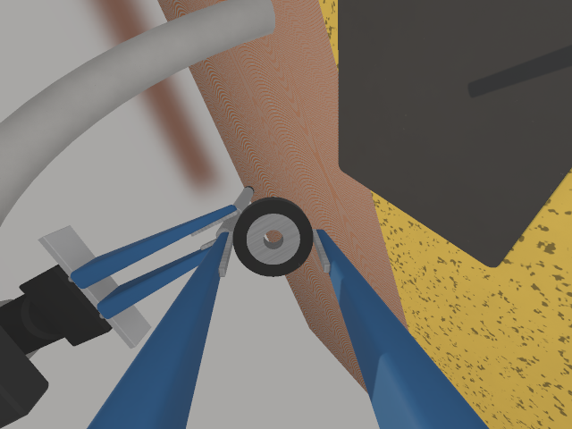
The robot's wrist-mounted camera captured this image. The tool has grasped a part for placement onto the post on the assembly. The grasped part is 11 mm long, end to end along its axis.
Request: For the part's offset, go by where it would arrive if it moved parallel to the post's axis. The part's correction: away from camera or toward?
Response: Away from the camera.
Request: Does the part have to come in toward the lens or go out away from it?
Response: out
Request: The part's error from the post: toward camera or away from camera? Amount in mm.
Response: Toward camera, 12.3 mm.
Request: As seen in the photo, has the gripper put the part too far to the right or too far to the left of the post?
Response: It has put it too far to the right.
